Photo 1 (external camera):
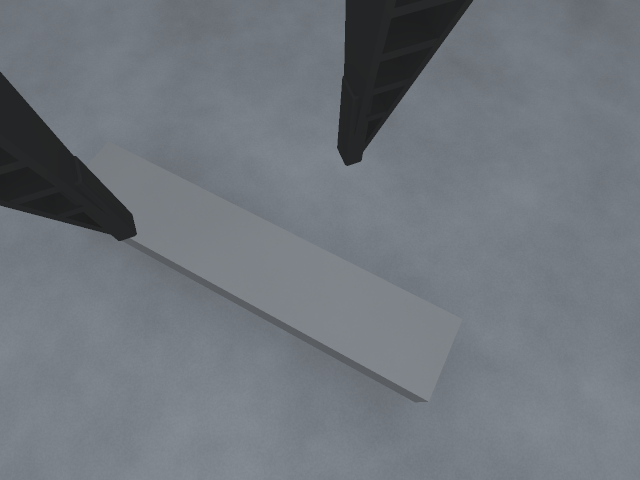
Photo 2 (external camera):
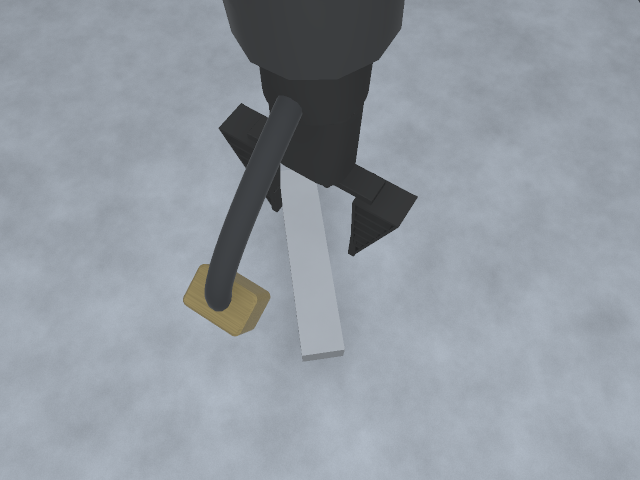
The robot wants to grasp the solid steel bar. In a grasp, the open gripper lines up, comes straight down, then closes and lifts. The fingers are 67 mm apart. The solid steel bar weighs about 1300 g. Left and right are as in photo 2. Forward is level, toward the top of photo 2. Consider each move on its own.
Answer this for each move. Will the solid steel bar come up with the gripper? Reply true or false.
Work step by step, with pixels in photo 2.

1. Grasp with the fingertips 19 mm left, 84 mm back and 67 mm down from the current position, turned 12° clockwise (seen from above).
Open fingertips: (264, 324) and (319, 379)
Their height above the table: 14 mm
Way in: clear.
The fingers overlap it by 11 mm from their tips.
They only catch its edge, so the first finger pushes it aside.
Answer: false

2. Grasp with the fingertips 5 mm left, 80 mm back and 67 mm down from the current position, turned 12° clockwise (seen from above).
Open fingertips: (280, 319) and (335, 374)
Their height above the table: 13 mm
Way in: clear.
The fingers overlap it by 11 mm from their tips.
They meet a corner or a slope.
That's too steep for friction to hold.
Answer: false

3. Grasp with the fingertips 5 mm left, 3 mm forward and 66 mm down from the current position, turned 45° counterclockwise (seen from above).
Open fingertips: (273, 264) and (343, 251)
Their height above the table: 14 mm
Way in: clear.
The fingers overlap it by 10 mm from their tips.
Width at the pads: 36 mm
Once gripped, the pads press on it head-on.
Weight: about 1300 g
Center of mass: (308, 258), 1 mm horizontally from the middle of where it's gripped
The pads can hold that.
Answer: true

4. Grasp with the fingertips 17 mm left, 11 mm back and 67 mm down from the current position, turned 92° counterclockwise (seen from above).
Open fingertips: (275, 301) and (313, 243)
Their height above the table: 13 mm
Way in: a finger hits the solid steel bar at (317, 239).
Answer: false

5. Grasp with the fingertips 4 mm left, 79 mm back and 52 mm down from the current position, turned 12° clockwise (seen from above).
Open fingertips: (281, 313) and (337, 369)
Their height above the table: 28 mm
Way in: clear.
Between the pads: nothing. They close 4 mm short of it.
Answer: false
